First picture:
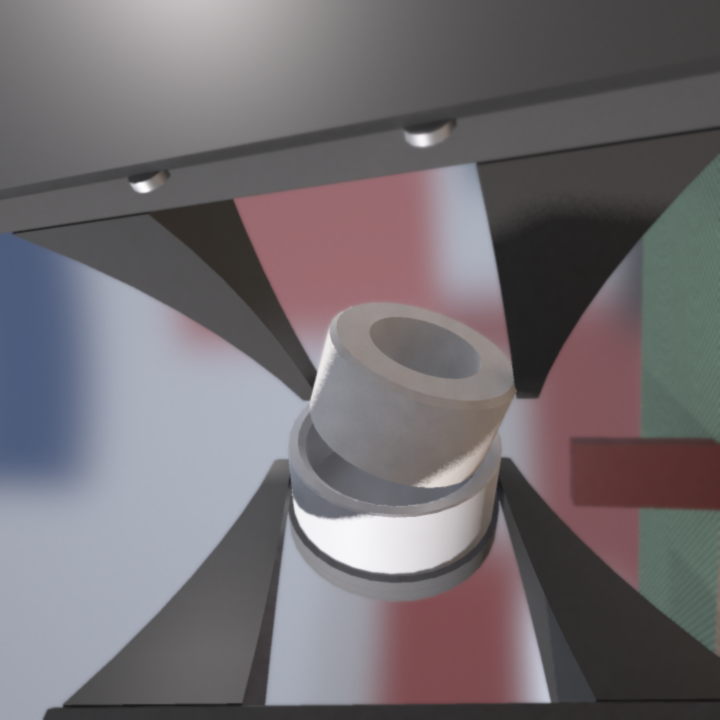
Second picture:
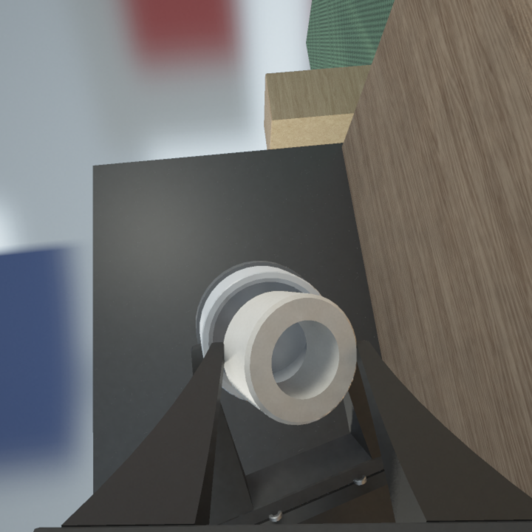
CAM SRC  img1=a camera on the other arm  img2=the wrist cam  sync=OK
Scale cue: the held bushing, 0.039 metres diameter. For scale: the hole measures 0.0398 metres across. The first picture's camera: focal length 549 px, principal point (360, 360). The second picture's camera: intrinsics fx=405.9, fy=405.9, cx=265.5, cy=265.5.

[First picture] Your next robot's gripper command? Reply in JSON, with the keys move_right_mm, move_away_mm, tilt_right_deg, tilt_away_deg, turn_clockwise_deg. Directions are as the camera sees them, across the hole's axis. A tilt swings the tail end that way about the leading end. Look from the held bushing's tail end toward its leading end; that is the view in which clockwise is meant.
{"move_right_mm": -0.9, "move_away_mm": 2.3, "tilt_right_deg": -15, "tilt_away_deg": -3, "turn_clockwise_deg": 0}
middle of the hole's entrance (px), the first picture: (393, 434)
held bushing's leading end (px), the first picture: (398, 422)
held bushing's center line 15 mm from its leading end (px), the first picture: (419, 364)
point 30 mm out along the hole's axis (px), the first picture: (396, 315)
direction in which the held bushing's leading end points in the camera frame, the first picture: [-0.25, 0.84, 0.48]
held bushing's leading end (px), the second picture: (277, 348)
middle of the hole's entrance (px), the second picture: (269, 338)
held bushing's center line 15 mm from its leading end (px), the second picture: (299, 356)
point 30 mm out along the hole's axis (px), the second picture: (291, 367)
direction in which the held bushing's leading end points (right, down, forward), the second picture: [-0.42, 0.01, 0.91]
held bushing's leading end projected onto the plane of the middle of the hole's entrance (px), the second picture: (273, 343)
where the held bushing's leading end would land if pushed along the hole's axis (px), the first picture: (397, 441)

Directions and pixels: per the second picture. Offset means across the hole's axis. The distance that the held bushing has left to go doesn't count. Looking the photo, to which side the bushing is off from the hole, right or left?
Right

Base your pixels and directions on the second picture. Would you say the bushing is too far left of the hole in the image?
No

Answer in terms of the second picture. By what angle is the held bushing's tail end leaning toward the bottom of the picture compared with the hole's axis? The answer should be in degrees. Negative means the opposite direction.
-6.1

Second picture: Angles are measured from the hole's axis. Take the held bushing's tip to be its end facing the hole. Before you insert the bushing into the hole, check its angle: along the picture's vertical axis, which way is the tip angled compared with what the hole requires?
Down

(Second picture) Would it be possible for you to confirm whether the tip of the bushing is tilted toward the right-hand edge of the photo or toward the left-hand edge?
It is tilted toward the left-hand edge.

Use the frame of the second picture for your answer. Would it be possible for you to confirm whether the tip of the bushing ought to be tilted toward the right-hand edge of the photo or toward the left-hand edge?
It ought to be tilted toward the right-hand edge.
